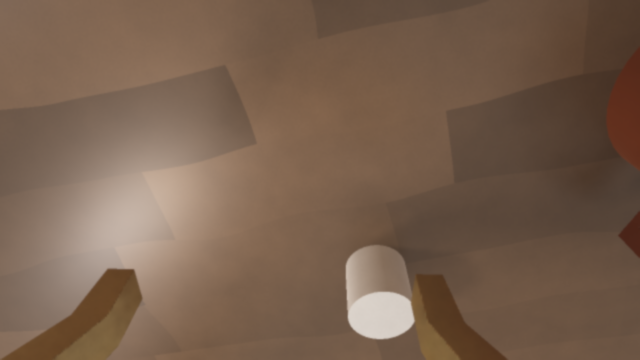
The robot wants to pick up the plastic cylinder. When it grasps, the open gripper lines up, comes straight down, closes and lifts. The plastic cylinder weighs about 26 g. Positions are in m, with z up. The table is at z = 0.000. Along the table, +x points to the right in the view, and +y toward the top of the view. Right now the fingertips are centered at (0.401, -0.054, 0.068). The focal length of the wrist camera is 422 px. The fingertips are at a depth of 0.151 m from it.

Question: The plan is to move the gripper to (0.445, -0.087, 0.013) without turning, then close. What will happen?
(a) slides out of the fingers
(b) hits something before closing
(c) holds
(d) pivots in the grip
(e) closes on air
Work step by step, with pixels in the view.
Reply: Open fingertips: (280, 254) and (473, 258)
Their height above the table: 0.013 m
Way in: clear.
The fingers overlap it by 0.021 m from their tips.
They meet a corner or a slope.
That's too steep for friction to hold.
Answer: a
